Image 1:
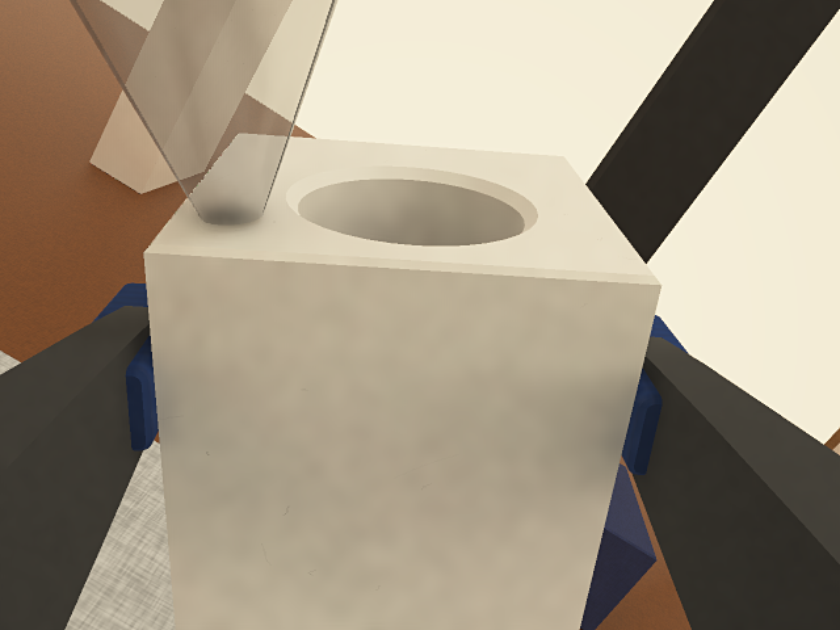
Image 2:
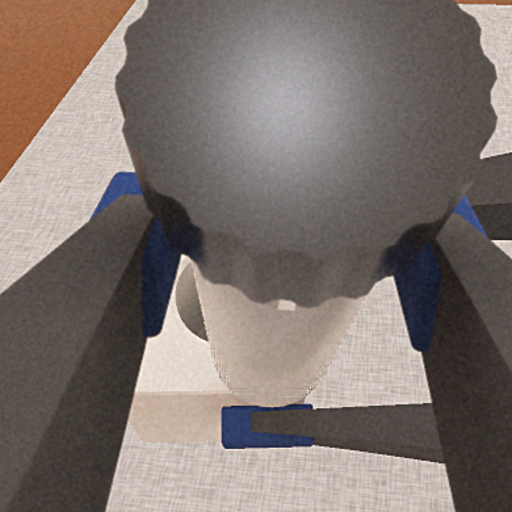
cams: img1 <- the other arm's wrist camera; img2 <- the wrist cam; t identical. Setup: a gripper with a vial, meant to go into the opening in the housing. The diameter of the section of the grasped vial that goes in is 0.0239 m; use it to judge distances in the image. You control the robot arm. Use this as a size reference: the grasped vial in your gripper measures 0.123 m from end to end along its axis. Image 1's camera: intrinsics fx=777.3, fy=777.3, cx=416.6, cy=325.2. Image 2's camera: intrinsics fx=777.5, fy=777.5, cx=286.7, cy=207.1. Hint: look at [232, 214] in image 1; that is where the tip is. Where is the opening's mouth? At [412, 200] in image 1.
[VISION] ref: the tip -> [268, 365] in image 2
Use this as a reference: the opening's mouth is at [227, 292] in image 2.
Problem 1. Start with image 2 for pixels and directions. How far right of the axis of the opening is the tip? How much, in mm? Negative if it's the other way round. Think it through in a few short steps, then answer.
Tip at [268, 365], opening at [227, 292]
Gap along the axis ≈ 0.3 mm
Pushed straight in, it lands at [268, 366]
Its miss has a component of 41.9 px right
Scale that way ≈ 4.36 px/mm
Offset = 41.9 / 4.36 = 9.6 mm
Answer: 9.6
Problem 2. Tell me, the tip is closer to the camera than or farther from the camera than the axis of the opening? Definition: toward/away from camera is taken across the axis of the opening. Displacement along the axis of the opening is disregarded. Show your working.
Image 2: tip at [268, 365], opening at [227, 292]
Image 1: tip at [232, 214], opening at [412, 200]
Let g be the gap along the axis, d the offset away from image 2's camera, and s the offset to the right in image 2
s ≈ 9.6 mm
In image 2 it looks -16.9 mm out along the axis: 0.34 g + 0.94 d - 0.07 s = -16.9
In image 1 it looks -2.7 mm out along the axis: 0.95 g + 0.01 d - 0.3 s = -2.7
Solving: g = 0.4 mm, d = -17.4 mm
Answer: Closer
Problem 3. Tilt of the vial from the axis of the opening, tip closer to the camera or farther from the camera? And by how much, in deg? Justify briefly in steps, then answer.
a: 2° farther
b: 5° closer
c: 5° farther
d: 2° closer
If it were straight, the vial would be seen about 15° from end-on
It's seen about 10° from end-on
Its back end leans 15 - 10 = 5° closer to the camera, so its tip points farther from the camera
Answer: c
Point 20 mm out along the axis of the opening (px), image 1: [428, 1]
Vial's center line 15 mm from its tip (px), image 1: [214, 49]
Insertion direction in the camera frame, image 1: [-0.08, 0.89, 0.45]
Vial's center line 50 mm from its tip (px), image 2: [276, 310]
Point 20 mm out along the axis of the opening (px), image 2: [225, 260]
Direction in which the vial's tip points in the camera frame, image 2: [-0.05, 0.37, 0.93]
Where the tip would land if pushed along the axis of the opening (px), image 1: [232, 218]
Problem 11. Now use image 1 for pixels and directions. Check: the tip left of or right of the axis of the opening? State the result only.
Left
